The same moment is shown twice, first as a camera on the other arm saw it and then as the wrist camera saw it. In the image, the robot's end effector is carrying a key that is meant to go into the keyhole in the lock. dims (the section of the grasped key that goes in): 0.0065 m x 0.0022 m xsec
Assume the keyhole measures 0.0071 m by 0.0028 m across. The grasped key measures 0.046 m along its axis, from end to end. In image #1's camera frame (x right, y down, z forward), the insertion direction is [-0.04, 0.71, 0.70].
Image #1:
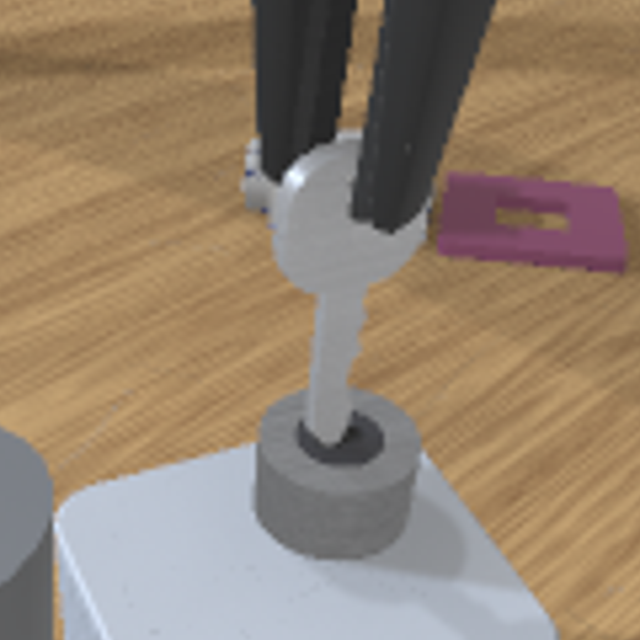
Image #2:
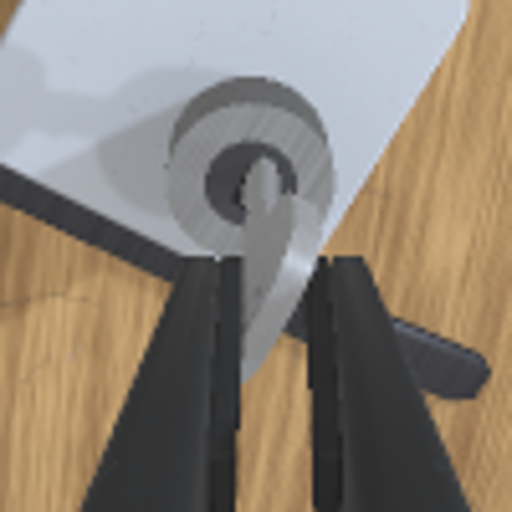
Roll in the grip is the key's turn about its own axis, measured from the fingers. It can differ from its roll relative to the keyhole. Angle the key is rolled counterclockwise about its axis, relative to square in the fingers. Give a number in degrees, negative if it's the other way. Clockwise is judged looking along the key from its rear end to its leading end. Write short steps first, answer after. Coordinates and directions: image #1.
Across its leading end, its midline runs from (321, 441) to (333, 438)
Square in the fingers, that would run from (323, 443) to (331, 436)
So it's rolled about 27° clockwise
Final answer: -27
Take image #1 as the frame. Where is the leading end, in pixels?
(327, 439)
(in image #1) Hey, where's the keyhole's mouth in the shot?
(340, 437)
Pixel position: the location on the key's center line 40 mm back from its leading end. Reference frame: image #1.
(355, 188)
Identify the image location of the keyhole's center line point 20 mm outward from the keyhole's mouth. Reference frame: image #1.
(353, 320)
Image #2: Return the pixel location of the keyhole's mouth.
(250, 184)
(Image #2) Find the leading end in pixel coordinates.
(257, 172)
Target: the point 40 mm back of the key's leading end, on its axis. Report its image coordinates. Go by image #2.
(265, 301)
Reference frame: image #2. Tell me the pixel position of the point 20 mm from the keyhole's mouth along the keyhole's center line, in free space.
(253, 242)
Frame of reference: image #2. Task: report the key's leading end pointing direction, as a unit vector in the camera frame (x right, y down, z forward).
[-0.03, -0.42, 0.91]
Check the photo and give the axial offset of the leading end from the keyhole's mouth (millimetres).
0.1 mm
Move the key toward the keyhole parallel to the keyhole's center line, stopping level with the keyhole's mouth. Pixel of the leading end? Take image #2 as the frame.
(257, 172)
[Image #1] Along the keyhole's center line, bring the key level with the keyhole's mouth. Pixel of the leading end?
(327, 440)
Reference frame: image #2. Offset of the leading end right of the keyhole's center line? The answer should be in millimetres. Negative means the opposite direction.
1.0
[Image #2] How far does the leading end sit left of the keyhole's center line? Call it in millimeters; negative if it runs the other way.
-1.0
